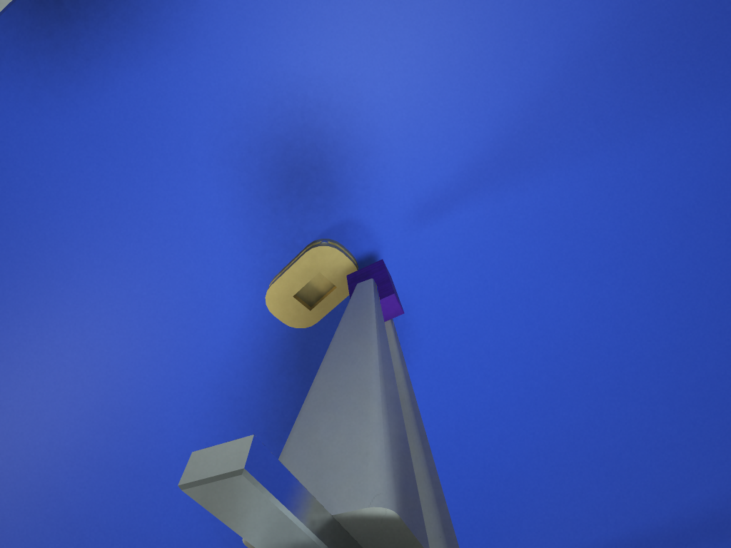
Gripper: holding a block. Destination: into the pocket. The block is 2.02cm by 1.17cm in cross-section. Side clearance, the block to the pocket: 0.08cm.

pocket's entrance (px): (314, 291)
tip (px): (369, 275)
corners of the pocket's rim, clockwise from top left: (292, 296), (319, 272), (337, 287), (310, 310)
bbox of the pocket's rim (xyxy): [292, 272, 337, 310]
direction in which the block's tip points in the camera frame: [-0.12, -0.48, 0.87]
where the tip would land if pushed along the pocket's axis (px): (367, 264)
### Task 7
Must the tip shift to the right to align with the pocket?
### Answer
no
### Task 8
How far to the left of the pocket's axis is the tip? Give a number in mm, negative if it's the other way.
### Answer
-28.7
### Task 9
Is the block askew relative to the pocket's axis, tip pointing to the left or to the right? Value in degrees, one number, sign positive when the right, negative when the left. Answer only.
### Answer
-5
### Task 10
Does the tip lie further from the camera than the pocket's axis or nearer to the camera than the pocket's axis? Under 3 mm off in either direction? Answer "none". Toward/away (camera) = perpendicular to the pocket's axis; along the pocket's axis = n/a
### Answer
nearer
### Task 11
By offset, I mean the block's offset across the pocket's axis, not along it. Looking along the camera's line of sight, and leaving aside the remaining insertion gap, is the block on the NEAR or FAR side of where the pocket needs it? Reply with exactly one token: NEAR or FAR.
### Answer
NEAR
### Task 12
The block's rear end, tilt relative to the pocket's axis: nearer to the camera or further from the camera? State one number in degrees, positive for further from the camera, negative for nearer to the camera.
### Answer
2
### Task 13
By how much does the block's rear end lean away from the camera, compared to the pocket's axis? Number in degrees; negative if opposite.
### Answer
2
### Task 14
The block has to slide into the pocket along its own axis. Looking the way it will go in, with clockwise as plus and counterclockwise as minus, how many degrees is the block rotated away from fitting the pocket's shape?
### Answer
+19°
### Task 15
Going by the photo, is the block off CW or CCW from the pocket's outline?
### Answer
It's off 19° CW.
